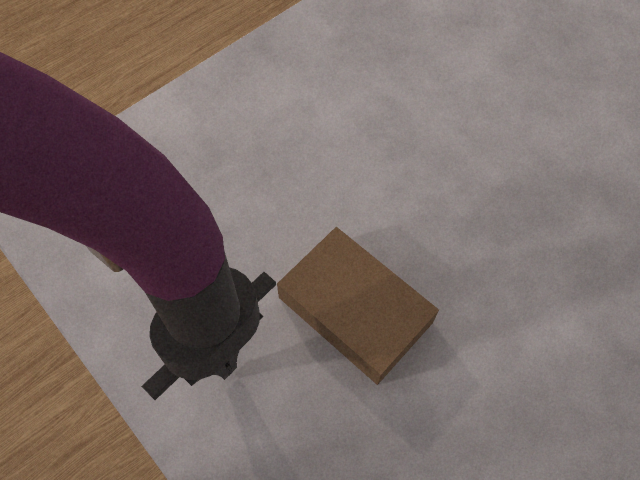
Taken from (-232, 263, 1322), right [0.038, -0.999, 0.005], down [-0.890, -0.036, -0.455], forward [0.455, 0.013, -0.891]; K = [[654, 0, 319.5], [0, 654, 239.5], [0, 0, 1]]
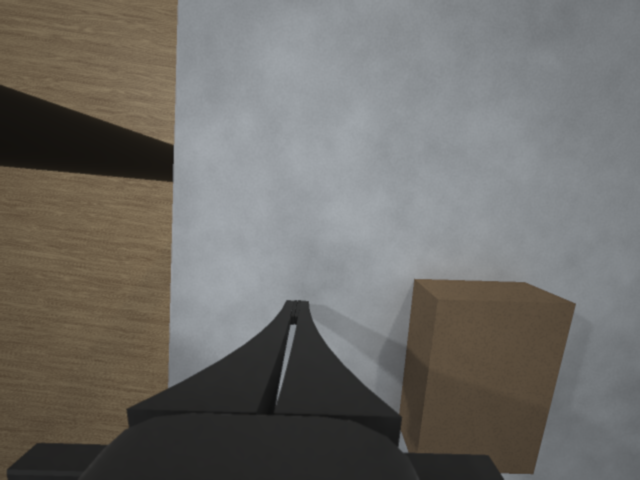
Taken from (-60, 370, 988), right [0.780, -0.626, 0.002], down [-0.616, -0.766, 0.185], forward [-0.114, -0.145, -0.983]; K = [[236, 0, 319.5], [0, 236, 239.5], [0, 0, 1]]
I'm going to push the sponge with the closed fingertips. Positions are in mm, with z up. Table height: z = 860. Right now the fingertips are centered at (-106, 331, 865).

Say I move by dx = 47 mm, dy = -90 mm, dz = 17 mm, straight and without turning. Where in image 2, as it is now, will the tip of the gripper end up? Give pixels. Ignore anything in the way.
(473, 391)

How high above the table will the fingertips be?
22 mm

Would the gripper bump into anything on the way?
Yes.

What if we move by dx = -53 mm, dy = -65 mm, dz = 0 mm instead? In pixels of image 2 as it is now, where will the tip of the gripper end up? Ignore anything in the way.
(300, 428)
